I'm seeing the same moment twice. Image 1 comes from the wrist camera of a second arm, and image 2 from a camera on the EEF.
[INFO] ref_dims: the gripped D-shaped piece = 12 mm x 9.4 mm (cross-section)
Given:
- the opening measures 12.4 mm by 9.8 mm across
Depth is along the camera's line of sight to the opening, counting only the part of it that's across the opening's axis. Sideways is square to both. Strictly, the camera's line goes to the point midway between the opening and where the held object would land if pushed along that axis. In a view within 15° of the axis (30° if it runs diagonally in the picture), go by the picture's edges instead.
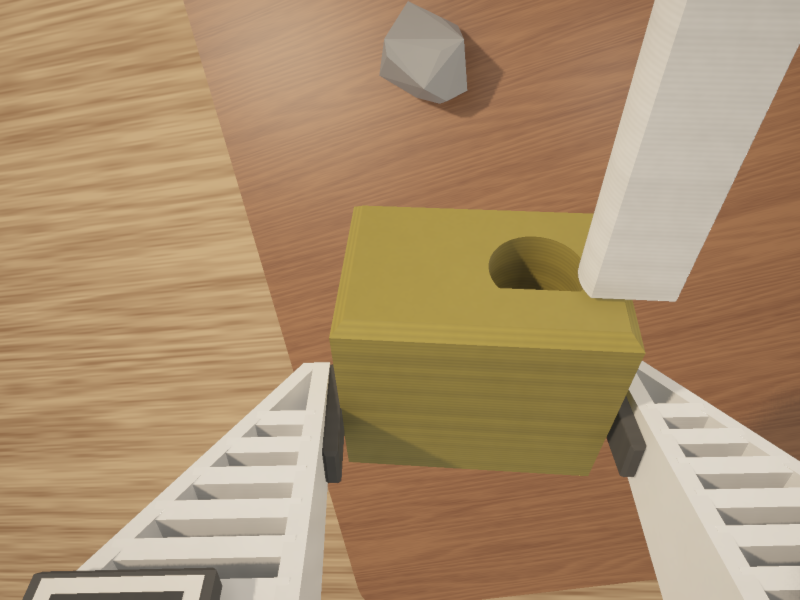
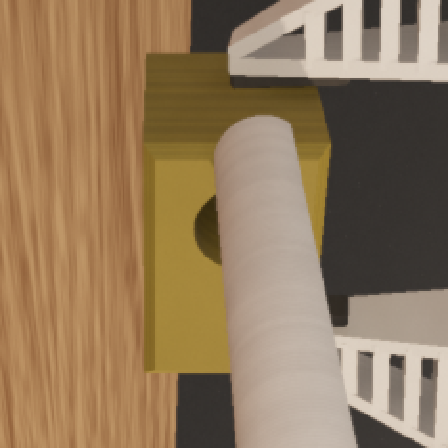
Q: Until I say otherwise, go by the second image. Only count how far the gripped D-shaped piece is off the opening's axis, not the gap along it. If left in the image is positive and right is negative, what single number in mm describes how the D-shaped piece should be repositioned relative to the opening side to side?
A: +4 mm
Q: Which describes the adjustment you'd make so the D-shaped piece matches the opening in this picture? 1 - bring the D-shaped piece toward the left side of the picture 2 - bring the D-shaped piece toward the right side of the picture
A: 1
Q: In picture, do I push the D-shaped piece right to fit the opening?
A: No
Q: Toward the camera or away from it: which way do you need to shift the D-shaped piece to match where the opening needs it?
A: Away
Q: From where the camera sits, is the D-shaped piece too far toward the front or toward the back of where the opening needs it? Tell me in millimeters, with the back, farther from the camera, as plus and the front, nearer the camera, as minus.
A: -10 mm
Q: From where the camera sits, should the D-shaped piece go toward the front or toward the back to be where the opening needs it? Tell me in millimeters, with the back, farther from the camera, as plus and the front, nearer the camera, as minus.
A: +10 mm
